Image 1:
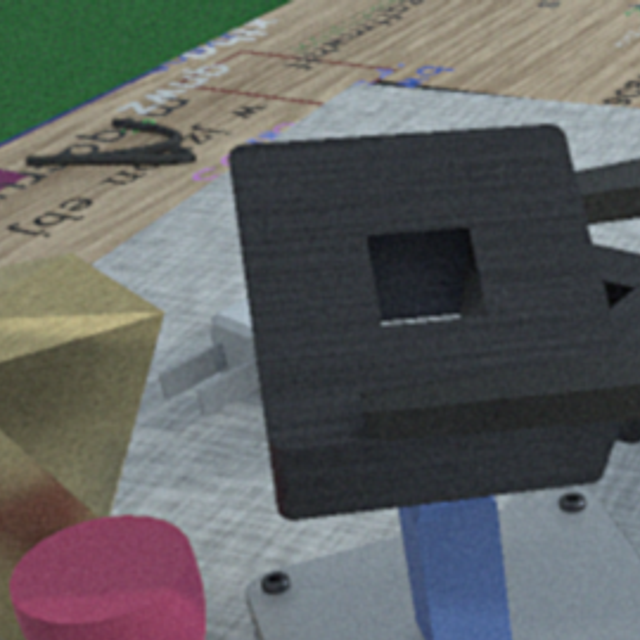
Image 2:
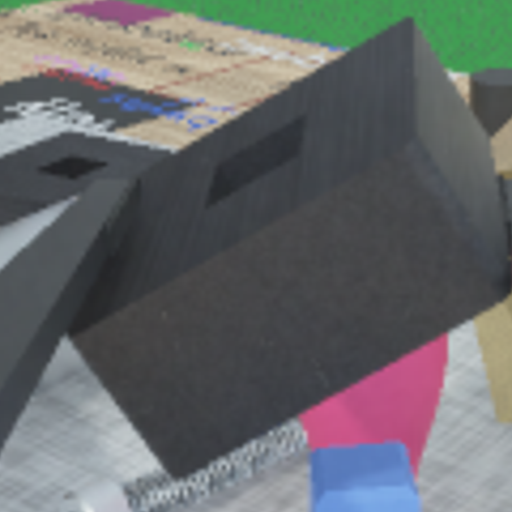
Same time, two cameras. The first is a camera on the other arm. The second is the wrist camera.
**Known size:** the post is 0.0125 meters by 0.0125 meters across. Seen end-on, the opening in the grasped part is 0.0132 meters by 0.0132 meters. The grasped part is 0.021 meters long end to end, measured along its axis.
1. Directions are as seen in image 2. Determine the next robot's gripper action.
Swing the grasped part's rear end 31° right and 3° to the far side, pivoting on its lower end. Twist it 9° counterclockwise, as seen from its rear end. Move the grasped part 2 mm right and 1 mm to the near side. Then guide it straight on.
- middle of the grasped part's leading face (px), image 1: [420, 360]
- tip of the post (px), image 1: [443, 485]
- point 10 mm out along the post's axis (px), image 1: [435, 428]
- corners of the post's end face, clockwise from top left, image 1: [401, 476], [465, 460], [486, 494], [420, 511]
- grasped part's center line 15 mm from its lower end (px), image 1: [424, 299]
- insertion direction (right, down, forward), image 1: [0.04, 0.79, 0.61]
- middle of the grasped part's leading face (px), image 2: [347, 293]
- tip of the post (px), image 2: [362, 465]
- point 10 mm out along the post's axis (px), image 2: [361, 390]
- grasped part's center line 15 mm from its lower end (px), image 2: [281, 196]
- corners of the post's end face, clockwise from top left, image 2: [318, 447], [397, 441], [408, 484], [324, 491]
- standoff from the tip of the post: 22 mm
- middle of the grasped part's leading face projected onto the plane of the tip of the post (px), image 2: [349, 461]
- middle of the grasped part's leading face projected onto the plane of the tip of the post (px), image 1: [438, 492]
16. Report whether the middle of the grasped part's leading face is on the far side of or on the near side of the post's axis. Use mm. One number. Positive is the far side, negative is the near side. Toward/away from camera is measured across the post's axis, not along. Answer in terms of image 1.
-2
